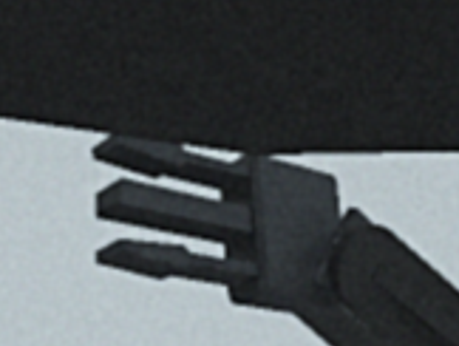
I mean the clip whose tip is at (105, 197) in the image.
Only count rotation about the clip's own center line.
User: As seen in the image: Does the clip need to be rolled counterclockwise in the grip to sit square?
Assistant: No

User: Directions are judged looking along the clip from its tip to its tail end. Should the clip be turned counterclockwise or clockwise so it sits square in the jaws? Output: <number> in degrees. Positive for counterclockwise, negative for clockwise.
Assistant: -27

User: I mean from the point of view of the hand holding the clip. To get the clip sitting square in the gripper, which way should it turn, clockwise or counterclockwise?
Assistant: Counterclockwise

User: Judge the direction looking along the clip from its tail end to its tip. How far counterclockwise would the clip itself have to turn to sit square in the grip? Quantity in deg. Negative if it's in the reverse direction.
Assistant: 27
